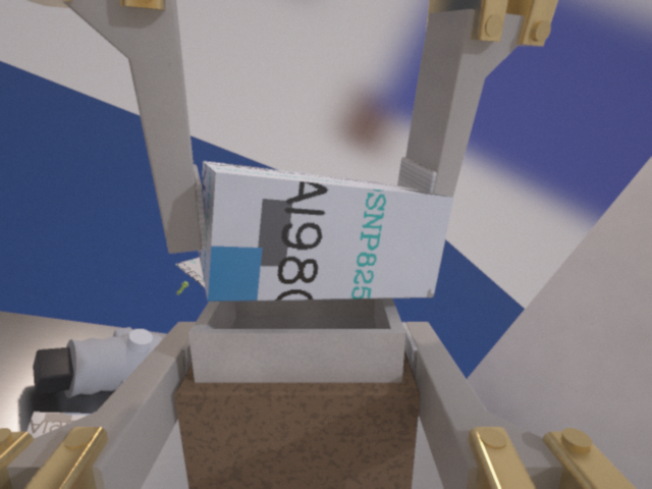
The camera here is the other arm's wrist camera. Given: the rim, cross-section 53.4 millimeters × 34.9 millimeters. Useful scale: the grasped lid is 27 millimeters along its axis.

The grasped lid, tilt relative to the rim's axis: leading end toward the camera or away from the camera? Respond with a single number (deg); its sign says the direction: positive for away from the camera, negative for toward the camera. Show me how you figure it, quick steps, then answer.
If it were straight, the grasped lid would be seen about 67° from end-on
It's seen about 73° from end-on
Its back end leans 73 - 67 = 6° away from the camera, so its leading end points toward the camera
=> -6
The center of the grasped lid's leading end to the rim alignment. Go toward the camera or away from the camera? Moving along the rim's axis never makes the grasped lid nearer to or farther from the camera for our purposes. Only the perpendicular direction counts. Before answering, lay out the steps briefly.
Leading end at (308, 273), rim at (301, 300)
Gap along the axis ≈ 7.9 mm
Pushed straight on, it lands at (308, 297)
Its miss has a component of 3.0 px away from the camera
Scale that way ≈ 1.54 px/mm
Offset = 3.0 / 1.54 = 1.9 mm
=> Toward
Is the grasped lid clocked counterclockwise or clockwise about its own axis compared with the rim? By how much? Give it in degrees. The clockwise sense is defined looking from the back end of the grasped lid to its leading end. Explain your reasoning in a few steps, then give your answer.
Across its leading end, its midline runs from (201, 272) to (394, 273)
Matched to the rim, that would run from (206, 260) to (407, 285)
So it's rolled about 21° counterclockwise
=> Counterclockwise, 21°
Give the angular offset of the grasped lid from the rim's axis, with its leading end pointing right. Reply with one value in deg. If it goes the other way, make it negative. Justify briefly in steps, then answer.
Leading end at (308, 273)
20 mm back along its center line: (316, 204)
If it were straight, that would be at (306, 205)
The difference has a component of 9.9 px right
At about 3.64 px/mm, that's 9.9 / 3.64 = 2.7 mm
Its back end leans asin(2.7 / 20) = 8° that way, so its leading end points left
=> -8
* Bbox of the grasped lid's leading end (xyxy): [197, 251, 433, 302]
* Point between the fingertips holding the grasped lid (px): (315, 223)
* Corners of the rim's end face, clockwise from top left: (224, 277), (384, 277), (405, 333), (188, 333)
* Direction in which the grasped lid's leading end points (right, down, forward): [-0.13, 0.97, 0.22]
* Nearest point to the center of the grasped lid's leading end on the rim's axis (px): (300, 275)
